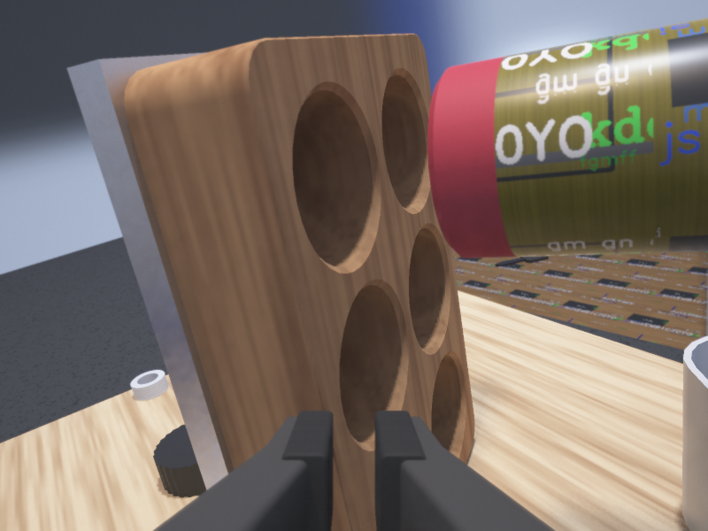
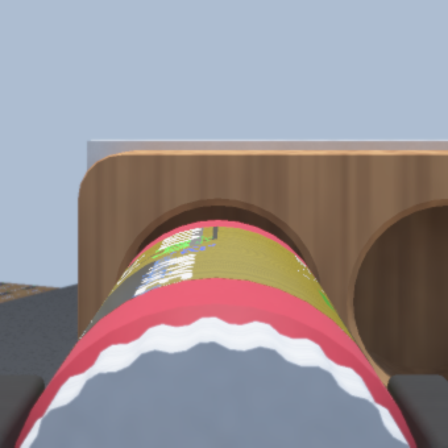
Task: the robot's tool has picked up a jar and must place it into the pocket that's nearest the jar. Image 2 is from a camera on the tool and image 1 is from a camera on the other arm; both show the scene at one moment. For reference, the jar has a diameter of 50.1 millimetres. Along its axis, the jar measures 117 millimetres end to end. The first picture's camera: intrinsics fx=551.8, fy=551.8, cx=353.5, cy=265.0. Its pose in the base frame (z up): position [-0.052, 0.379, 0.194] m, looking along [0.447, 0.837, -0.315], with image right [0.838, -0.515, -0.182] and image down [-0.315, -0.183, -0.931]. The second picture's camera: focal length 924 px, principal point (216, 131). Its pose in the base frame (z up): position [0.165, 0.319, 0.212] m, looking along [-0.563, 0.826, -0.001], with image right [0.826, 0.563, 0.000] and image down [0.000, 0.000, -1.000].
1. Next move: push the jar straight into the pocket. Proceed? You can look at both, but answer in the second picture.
Yes. It's lined up and straight, so guide it straight in.

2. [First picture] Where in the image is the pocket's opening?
(343, 179)

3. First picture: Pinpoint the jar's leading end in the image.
(455, 165)

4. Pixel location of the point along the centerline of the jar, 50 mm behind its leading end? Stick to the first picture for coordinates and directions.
(668, 142)

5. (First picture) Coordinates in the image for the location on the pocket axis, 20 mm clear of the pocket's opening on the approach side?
(406, 172)

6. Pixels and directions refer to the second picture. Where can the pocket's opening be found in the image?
(217, 303)

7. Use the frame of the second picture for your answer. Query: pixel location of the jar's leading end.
(217, 328)

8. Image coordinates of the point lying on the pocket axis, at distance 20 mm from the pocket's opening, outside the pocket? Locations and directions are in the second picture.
(218, 318)

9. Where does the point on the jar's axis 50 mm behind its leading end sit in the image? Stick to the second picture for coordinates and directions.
(217, 389)

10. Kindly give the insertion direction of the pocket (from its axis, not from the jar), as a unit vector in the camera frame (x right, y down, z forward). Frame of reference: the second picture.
[0.00, 0.00, 1.00]

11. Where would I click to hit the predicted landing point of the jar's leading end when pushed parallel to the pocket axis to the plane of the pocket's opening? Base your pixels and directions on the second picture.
(217, 301)

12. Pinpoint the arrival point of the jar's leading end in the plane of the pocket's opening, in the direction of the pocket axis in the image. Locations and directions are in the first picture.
(343, 177)
